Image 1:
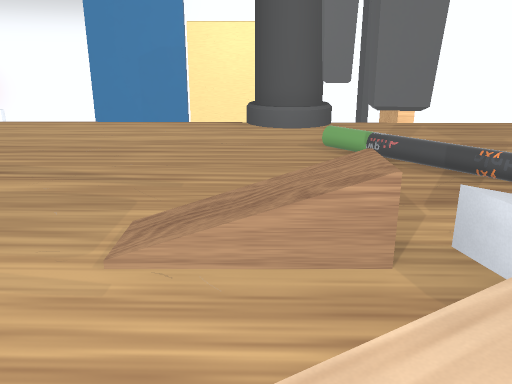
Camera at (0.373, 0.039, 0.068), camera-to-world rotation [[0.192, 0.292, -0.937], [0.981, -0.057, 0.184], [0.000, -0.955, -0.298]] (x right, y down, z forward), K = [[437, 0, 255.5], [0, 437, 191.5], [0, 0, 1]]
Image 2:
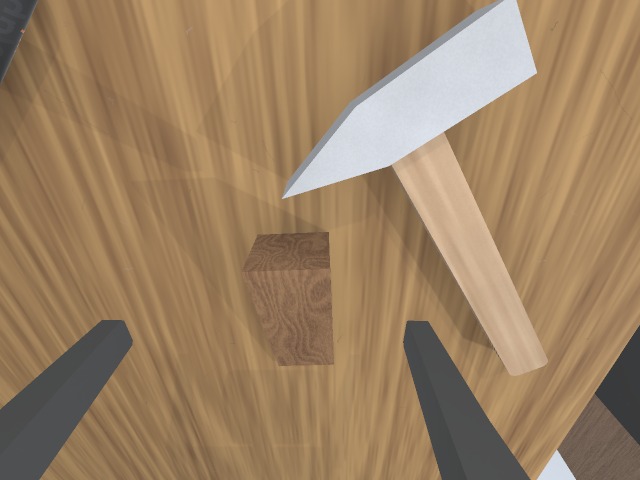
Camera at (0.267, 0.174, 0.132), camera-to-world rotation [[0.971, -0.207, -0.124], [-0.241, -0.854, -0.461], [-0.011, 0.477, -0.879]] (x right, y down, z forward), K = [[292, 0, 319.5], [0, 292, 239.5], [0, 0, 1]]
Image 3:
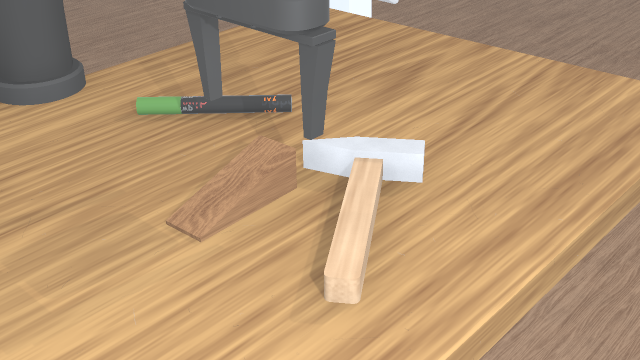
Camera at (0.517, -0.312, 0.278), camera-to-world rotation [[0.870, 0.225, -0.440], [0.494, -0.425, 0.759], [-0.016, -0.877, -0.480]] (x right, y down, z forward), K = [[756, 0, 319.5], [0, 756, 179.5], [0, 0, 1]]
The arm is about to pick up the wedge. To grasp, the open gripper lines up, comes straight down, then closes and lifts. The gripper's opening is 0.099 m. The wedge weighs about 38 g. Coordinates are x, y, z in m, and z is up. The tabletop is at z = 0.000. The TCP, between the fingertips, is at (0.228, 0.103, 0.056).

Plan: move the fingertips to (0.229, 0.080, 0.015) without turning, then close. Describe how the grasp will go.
It's held firmly, and lifts cleanly.
